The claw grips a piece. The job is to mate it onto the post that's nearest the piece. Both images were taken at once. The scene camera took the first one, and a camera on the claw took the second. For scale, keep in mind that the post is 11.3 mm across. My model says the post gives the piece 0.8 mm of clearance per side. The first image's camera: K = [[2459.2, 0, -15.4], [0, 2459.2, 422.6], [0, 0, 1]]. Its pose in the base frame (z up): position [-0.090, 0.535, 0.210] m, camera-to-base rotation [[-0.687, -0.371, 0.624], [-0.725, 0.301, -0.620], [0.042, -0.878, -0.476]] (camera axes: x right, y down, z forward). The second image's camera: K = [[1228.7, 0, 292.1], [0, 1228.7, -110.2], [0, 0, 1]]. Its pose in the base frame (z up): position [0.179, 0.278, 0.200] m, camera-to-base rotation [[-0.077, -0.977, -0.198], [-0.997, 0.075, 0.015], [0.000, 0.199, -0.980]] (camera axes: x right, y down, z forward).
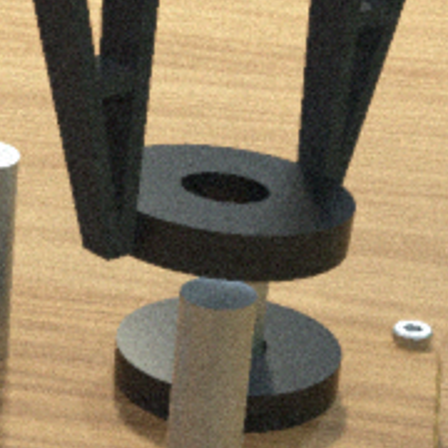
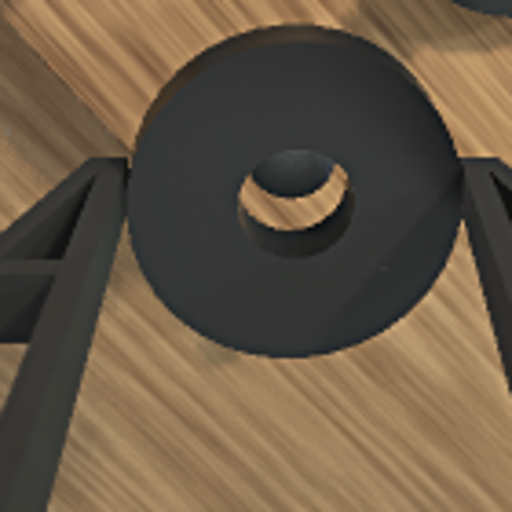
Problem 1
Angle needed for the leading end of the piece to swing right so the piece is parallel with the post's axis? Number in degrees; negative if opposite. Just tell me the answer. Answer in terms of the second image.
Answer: 4.7
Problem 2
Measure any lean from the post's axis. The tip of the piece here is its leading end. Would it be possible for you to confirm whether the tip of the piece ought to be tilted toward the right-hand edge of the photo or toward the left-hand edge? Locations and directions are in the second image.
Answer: It ought to be tilted toward the right-hand edge.
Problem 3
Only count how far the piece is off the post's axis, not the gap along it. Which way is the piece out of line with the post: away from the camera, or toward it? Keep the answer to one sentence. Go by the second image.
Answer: It is out of line toward the camera.
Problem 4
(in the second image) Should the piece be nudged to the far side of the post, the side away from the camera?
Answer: Yes
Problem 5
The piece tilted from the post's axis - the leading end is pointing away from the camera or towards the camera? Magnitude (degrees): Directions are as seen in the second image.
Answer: away, 0.5°
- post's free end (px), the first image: (218, 293)
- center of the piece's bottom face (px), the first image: (218, 233)
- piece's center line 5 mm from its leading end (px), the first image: (223, 200)
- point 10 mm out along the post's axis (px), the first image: (224, 230)
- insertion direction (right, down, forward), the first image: [-0.04, 0.88, 0.48]
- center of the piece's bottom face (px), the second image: (291, 178)
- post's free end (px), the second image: (290, 156)
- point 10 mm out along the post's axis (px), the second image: (290, 192)
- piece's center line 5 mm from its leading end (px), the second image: (295, 196)
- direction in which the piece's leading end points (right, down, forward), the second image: [-0.08, -0.19, 0.98]
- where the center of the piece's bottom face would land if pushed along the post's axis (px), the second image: (291, 146)
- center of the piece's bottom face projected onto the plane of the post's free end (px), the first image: (212, 289)
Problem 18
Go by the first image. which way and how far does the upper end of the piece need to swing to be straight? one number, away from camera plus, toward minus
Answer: -3.7°
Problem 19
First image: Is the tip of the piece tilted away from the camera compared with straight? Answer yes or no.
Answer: no
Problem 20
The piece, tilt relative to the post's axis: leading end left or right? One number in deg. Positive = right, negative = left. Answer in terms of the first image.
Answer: -2.9
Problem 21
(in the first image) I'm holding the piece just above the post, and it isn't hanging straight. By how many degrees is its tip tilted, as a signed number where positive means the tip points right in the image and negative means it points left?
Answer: -2.9°
